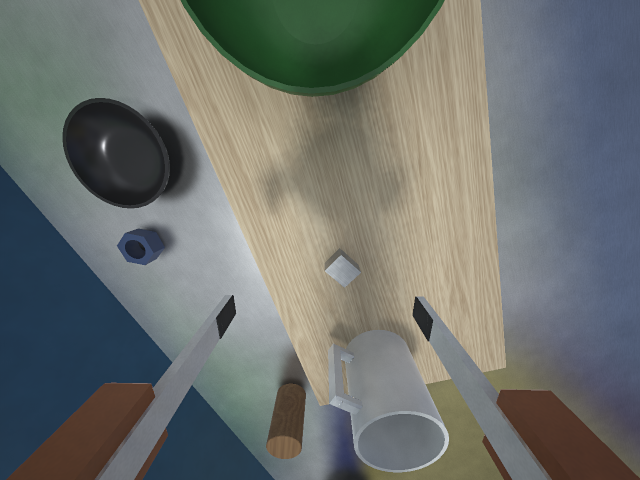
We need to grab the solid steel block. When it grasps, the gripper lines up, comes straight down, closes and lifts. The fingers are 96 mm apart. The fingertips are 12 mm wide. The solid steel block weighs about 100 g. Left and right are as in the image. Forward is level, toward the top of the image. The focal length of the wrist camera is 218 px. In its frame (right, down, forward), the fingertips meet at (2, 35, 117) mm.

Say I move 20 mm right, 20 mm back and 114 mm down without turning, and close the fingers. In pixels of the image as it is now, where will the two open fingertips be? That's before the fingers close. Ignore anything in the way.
(297, 256) and (387, 257)

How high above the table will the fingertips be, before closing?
6 mm

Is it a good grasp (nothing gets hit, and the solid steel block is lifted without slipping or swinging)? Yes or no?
No
